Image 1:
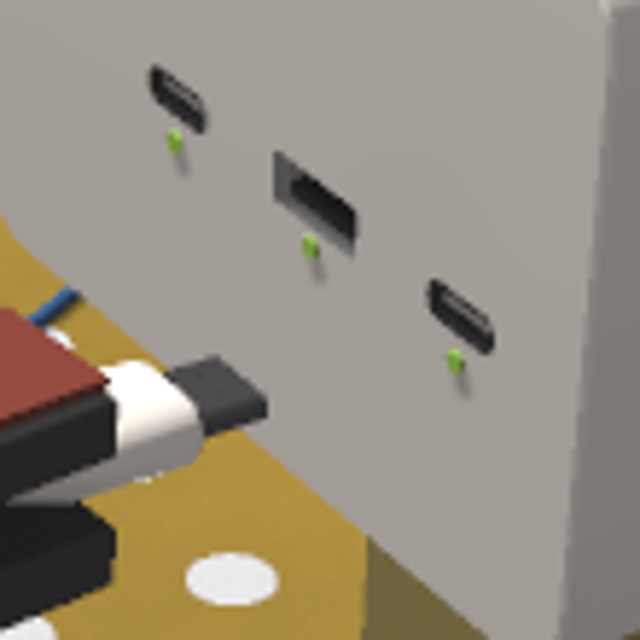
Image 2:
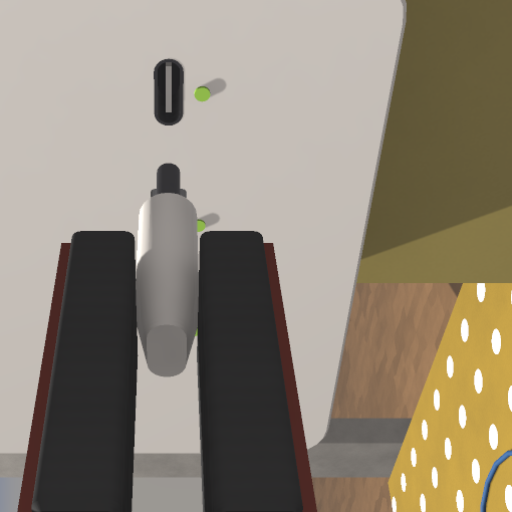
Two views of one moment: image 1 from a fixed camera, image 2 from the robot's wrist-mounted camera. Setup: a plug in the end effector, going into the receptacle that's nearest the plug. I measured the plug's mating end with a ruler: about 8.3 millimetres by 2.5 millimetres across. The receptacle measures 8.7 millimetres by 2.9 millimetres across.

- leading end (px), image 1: (241, 386)
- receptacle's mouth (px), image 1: (460, 316)
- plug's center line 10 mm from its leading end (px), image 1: (134, 420)
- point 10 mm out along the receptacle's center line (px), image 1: (359, 349)
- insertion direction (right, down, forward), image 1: [0.78, -0.28, 0.56]
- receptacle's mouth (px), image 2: (168, 93)
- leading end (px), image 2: (168, 193)
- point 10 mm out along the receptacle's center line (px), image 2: (168, 136)
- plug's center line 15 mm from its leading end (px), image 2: (167, 284)
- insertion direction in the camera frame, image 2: [0.00, -0.68, 0.73]
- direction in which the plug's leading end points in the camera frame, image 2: [0.01, -0.68, 0.74]
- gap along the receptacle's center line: 21.4 mm
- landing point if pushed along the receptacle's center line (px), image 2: (168, 93)
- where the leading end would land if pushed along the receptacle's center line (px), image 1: (460, 316)

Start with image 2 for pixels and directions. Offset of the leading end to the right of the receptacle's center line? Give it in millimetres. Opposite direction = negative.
0.0

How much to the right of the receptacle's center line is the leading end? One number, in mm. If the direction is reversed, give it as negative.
0.0
